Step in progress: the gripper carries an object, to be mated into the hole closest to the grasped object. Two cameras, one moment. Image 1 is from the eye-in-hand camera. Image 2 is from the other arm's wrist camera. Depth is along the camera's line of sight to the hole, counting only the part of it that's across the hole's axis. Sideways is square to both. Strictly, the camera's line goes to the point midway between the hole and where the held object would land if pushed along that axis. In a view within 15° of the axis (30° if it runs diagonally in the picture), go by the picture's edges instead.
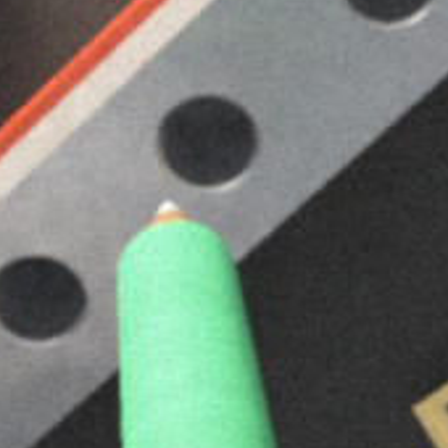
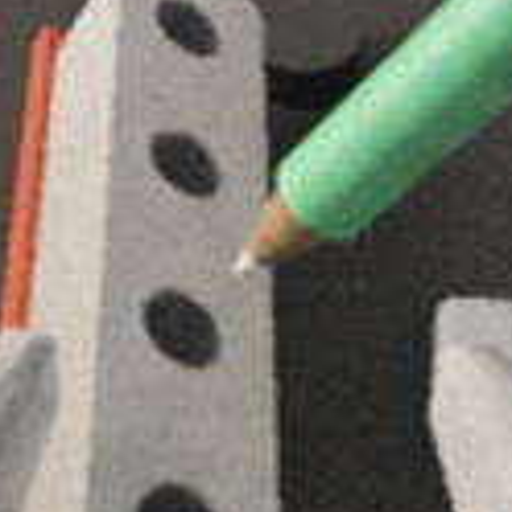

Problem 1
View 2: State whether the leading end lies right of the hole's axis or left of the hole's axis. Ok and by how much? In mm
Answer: 0.0 mm
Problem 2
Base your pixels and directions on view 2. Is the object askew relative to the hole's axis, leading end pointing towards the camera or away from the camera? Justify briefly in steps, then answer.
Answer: Leading end at (239, 272)
50 mm back along its center line: (477, 54)
If it were straight, that would be at (453, 49)
The difference has a component of 15.3 px away from the camera
At about 3.92 px/mm, that's 15.3 / 3.92 = 3.9 mm
Its rear end leans asin(3.9 / 50) = 4° that way, so its leading end points towards the camera
Final answer: Towards
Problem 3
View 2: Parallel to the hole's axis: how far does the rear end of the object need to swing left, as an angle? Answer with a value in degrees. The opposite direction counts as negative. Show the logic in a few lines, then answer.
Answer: Leading end at (239, 272)
50 mm back along its center line: (477, 54)
If it were straight, that would be at (453, 49)
The difference has a component of 21.1 px right
At about 8.16 px/mm, that's 21.1 / 8.16 = 2.6 mm
Its rear end leans asin(2.6 / 50) = 3° that way, so its leading end points left
Final answer: 3
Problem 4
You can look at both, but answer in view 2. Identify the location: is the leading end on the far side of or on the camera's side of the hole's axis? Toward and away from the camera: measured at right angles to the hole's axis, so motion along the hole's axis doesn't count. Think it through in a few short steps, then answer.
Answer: View 2: leading end at (239, 272), hole at (185, 327)
View 1: leading end at (168, 207), hole at (208, 144)
Let g be the gap along the axis, d the offset away from view 2's camera, and s the offset to the right in view 2
s ≈ 0.0 mm
In view 2 it looks 11.6 mm out along the axis: 0.71 g + 0.71 d = 11.6
In view 1 it looks -5.4 mm across the axis (right is positive): 0.98 d + 0.19 s = -5.4
Solving: g = 21.8 mm, d = -5.5 mm
Final answer: Camera's side
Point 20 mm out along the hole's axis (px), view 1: (208, 194)
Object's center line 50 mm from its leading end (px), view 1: (196, 428)
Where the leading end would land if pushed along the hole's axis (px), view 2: (169, 345)
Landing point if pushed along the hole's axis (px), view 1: (172, 150)
